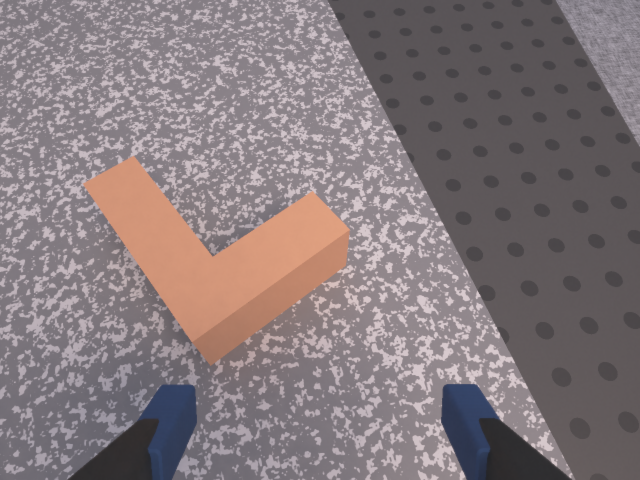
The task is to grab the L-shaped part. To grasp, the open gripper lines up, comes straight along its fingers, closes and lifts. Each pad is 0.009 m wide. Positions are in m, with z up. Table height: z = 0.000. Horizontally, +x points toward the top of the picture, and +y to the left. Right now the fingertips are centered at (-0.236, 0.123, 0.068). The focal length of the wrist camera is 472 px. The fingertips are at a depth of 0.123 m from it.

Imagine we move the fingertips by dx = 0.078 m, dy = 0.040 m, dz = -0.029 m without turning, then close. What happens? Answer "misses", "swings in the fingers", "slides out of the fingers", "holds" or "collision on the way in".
misses
